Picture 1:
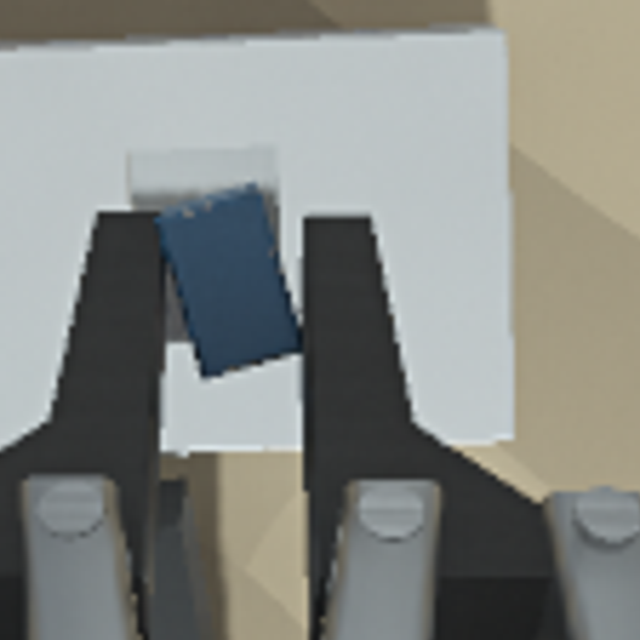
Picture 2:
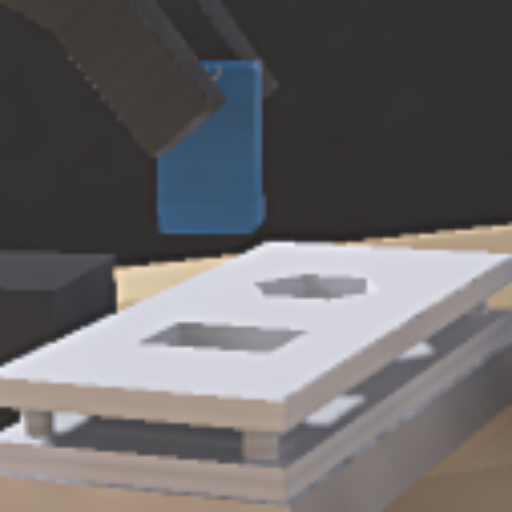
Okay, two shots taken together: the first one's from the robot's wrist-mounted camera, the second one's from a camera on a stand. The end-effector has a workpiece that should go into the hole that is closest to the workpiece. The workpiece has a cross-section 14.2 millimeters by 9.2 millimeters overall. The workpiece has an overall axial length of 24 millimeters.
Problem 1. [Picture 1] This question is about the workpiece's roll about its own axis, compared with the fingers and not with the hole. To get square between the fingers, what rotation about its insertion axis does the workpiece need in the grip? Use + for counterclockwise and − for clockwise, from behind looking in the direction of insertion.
-16.7°
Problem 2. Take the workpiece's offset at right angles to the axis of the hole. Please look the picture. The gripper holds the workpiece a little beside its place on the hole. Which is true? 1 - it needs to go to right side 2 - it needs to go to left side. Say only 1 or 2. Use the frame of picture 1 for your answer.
2
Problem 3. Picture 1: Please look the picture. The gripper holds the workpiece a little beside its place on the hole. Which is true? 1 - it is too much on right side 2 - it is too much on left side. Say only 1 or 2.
1
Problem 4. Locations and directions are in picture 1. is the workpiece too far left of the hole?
no
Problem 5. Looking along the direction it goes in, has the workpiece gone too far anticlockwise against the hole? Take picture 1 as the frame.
Yes
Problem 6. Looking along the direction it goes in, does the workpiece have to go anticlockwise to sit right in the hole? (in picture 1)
No
